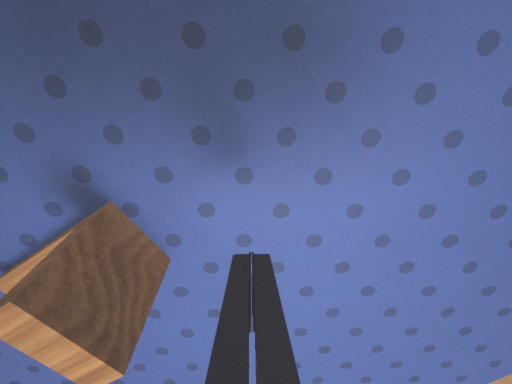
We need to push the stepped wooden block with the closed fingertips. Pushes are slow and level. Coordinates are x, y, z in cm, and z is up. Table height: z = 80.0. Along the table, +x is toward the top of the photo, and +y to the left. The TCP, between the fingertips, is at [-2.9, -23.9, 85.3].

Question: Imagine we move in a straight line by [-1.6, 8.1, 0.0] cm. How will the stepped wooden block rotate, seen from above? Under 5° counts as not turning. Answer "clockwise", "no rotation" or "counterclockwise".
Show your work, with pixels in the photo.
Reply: The push goes from [251, 262] to [27, 299].
In the photo, it goes mostly left.
The center of mass is at [89, 280]. Projected to the push's height, it's at [47, 337].
The push's line passes above the center of mass.
Pushing left, above the center of mass, turns it counterclockwise.
Answer: counterclockwise
